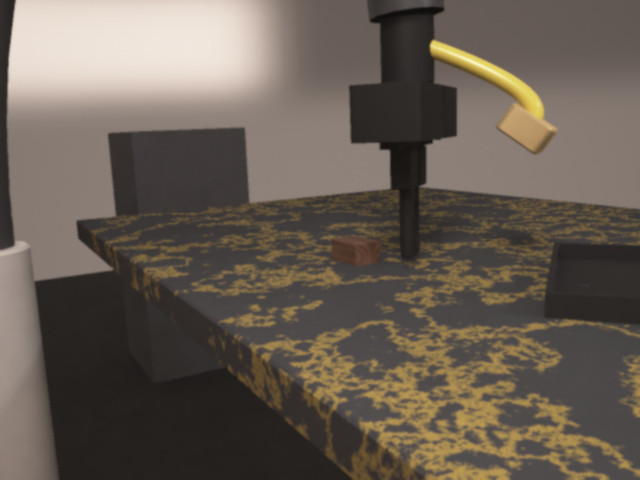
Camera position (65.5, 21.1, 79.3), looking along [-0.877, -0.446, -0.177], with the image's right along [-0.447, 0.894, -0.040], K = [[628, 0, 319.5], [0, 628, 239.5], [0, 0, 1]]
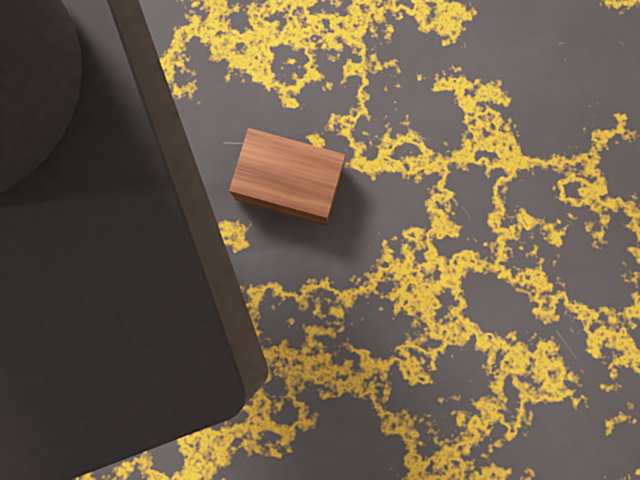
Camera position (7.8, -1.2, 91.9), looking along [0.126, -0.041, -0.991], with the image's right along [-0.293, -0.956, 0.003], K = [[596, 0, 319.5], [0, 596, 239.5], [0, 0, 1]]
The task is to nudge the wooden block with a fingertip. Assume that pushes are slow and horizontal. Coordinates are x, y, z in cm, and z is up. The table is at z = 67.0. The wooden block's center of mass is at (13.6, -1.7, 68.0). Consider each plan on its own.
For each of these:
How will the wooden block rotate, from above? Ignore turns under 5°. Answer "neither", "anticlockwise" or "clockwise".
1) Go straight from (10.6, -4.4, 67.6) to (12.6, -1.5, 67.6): clockwise
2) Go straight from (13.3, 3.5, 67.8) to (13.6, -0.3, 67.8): neither
